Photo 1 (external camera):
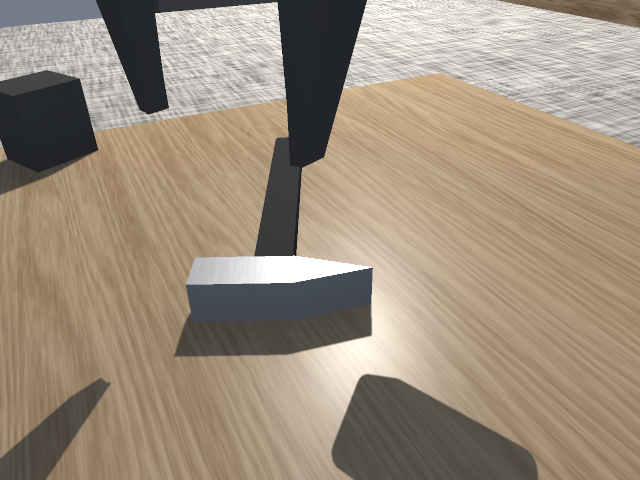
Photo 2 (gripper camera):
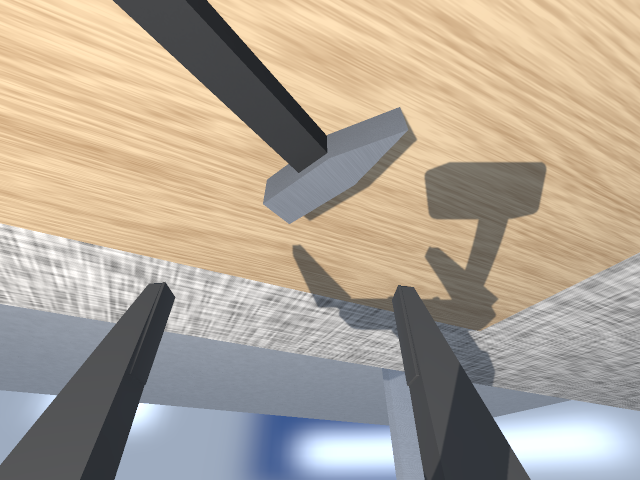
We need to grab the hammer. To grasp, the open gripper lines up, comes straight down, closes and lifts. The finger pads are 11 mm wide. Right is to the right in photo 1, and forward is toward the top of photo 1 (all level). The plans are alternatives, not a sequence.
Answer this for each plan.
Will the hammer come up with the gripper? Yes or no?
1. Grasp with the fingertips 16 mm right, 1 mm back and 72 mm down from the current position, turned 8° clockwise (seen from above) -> Yes
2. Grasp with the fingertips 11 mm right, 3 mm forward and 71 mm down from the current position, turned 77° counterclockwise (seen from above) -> Yes
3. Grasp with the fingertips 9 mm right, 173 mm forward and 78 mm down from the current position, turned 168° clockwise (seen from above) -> No
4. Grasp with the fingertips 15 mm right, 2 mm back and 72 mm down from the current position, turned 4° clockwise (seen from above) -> Yes
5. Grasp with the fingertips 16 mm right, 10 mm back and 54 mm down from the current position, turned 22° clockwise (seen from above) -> No
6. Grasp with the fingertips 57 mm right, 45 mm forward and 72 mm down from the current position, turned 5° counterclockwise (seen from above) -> No
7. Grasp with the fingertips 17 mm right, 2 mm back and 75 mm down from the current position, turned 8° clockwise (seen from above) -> Yes
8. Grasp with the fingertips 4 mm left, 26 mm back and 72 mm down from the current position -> No
